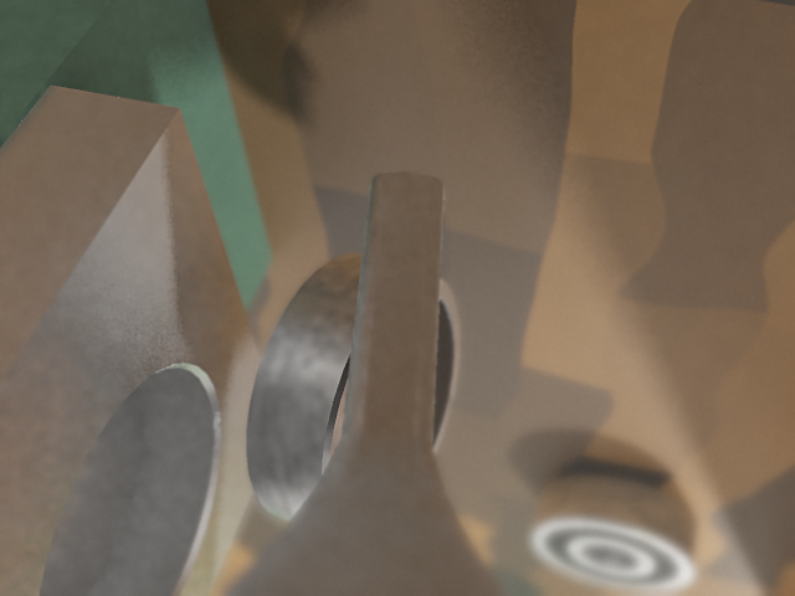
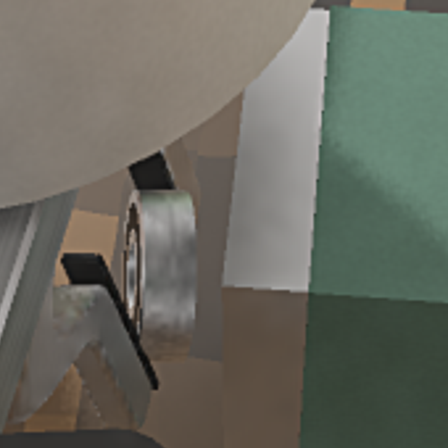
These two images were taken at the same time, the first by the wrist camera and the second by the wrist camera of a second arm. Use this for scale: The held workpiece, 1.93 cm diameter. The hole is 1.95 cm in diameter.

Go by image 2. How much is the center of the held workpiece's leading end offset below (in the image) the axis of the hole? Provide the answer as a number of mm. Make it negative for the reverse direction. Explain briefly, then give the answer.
Leading end at x=183, y=276, hole at x=239, y=228
Gap along the axis ≈ 6.6 mm
Pushed straight in, it lands at x=242, y=280
Its miss has a component of 51.5 px toward the bottom of the picture
Scale that way ≈ 9.23 px/mm
Offset = 51.5 / 9.23 = 5.6 mm
Final answer: 5.6

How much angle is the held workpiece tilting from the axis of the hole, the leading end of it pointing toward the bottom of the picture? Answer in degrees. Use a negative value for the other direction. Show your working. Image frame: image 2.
Leading end at x=183, y=276
10 mm back along its center line: x=94, y=274
If it were straight, that would be at x=94, y=269
The difference has a component of 4.5 px toward the bottom of the picture
At about 8.97 px/mm, that's 4.5 / 8.97 = 0.5 mm
Its back end leans asin(0.5 / 10) = 3° that way, so its leading end points toward the top of the picture
Final answer: -3

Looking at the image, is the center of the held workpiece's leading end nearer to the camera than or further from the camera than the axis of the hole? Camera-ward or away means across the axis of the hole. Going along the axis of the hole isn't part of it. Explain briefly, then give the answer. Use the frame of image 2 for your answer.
Image 2: leading end at x=183, y=276, hole at x=239, y=228
Image 1: leading end at x=330, y=386, hole at x=145, y=527
Let g be the gap along the axis, d the offset away from image 2's camera, and s the offset downward in image 2
s ≈ 5.6 mm
In image 2 it looks 5.9 mm out along the axis: 1.0 g - 0.05 d = 5.9
In image 1 it looks -12.5 mm across the axis (down is positive): -0.62 d - 0.78 s = -12.5
Solving: g = 6.6 mm, d = 13.1 mm
Final answer: Further

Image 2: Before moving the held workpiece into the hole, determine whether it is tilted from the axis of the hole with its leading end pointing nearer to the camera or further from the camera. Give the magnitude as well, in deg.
Further, 13°
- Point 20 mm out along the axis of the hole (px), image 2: x=49, y=215
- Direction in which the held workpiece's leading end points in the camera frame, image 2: [0.97, 0.02, 0.23]
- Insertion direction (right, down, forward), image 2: [1.00, 0.07, 0.00]
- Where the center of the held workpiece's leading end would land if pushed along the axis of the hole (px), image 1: x=244, y=365

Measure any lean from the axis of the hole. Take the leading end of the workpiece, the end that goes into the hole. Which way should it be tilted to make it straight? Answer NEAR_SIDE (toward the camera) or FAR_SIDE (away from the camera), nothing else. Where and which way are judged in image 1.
NEAR_SIDE

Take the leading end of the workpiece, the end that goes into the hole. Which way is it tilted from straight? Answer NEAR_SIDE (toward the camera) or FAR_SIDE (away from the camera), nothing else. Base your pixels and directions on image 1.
FAR_SIDE

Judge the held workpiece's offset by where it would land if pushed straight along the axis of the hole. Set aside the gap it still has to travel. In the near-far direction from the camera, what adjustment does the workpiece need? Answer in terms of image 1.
Move it nearer the camera.

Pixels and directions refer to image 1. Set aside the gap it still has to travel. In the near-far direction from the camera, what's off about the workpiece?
It's too far from the camera.
